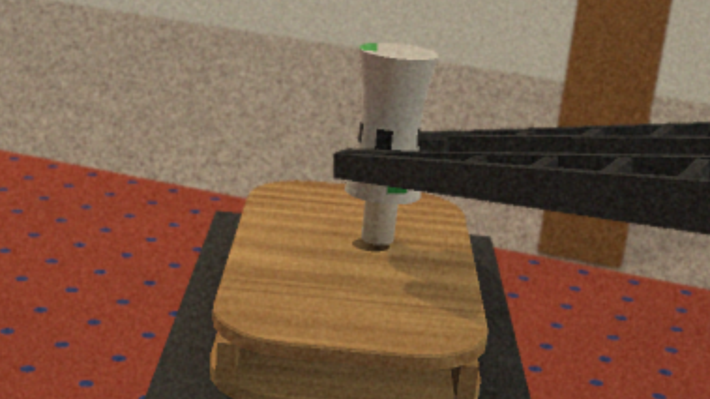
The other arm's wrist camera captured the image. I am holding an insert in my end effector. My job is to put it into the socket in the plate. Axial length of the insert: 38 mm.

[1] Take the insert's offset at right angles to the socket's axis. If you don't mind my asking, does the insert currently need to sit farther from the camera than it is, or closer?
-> closer
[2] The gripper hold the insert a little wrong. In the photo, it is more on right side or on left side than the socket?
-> Right side
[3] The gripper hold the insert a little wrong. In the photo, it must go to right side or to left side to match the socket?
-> Left side
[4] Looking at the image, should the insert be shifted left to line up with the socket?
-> Yes
